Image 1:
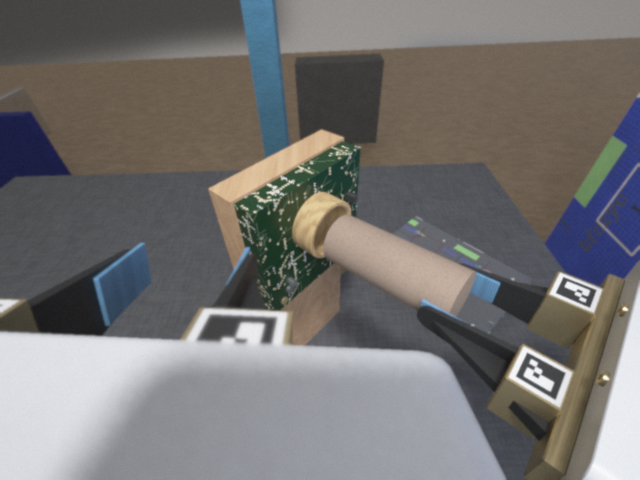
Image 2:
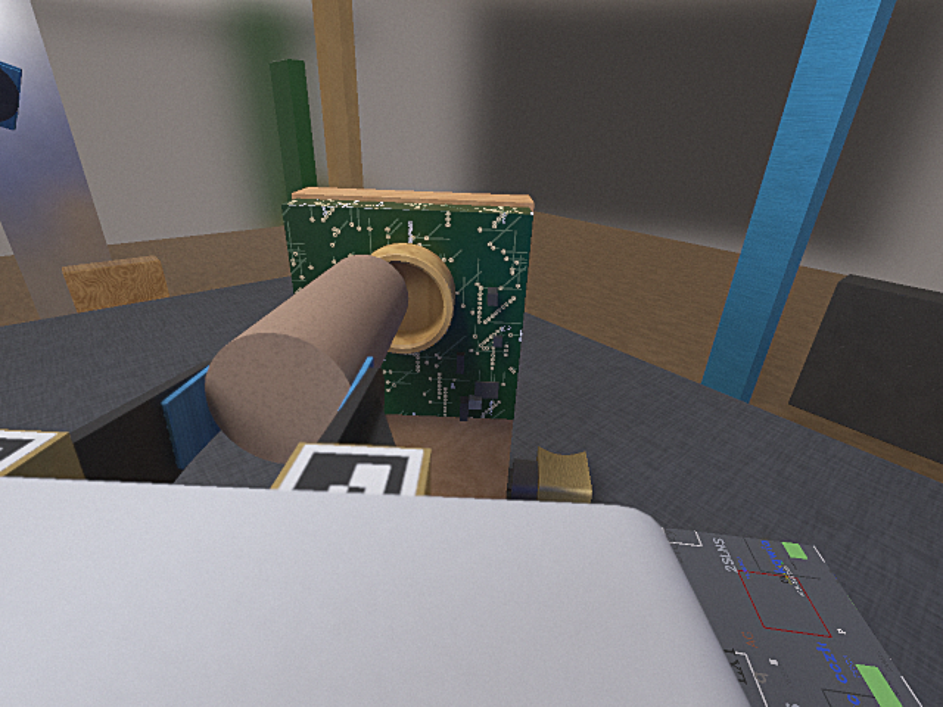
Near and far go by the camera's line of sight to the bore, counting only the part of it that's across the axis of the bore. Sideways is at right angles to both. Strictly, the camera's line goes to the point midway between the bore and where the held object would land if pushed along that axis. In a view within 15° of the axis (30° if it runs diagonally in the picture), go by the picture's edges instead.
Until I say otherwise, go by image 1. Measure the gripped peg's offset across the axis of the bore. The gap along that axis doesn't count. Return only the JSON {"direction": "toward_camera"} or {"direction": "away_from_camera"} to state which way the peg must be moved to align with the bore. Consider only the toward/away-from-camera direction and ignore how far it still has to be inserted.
{"direction": "away_from_camera"}
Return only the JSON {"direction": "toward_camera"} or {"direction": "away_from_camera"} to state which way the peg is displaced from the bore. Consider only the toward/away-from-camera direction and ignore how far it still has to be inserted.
{"direction": "toward_camera"}
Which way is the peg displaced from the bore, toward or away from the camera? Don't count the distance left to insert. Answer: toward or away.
toward
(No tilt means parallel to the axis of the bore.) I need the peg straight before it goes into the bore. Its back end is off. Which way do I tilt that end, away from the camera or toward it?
Away from the camera.
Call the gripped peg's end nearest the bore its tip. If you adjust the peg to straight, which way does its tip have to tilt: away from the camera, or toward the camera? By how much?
Toward the camera, 2.9 degrees
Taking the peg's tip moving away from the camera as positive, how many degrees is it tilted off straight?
2.9°
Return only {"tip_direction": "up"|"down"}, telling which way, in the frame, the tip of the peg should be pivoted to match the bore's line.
{"tip_direction": "up"}
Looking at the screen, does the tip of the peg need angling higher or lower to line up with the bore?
Higher
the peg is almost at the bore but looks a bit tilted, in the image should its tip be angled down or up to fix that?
its tip should be angled up.
